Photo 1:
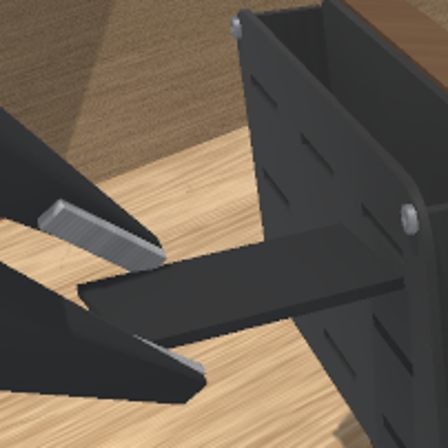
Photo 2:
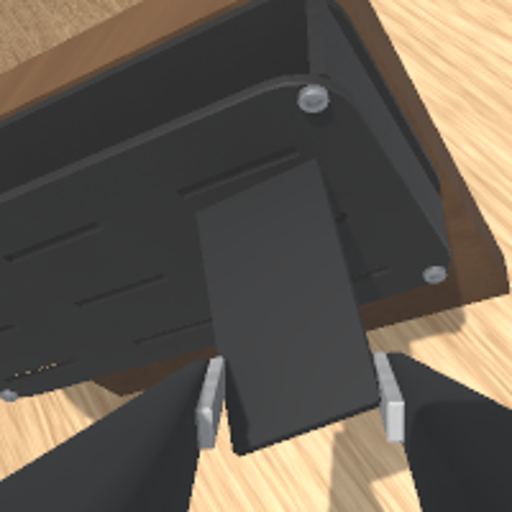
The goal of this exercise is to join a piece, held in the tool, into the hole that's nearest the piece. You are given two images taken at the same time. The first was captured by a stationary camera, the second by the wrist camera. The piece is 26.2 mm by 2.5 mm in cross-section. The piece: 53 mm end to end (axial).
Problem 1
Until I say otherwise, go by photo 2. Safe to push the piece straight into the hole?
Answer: No. Tilt the piece's tail end 8° left and 6° to the far side, pivoting on its tip. Twist it 4° counterclockwise, as seen from its tail end. Shift the piece 4.0 mm left and 0.9 mm to the near side. Then guide it straight in.
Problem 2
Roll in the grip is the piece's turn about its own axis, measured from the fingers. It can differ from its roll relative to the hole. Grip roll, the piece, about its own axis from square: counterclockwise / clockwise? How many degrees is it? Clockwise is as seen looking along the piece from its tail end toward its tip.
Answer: 22° counterclockwise
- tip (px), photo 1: (372, 255)
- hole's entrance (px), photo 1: (381, 233)
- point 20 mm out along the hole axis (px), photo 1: (280, 250)
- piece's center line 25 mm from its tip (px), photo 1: (251, 284)
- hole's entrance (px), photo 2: (236, 173)
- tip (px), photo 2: (256, 188)
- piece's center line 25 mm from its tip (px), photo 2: (278, 290)
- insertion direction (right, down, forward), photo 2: [-0.02, -0.89, 0.45]
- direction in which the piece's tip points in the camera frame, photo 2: [-0.17, -0.84, 0.52]
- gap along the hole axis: 3.1 mm
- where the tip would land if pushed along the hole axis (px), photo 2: (256, 176)
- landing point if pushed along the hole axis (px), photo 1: (387, 252)
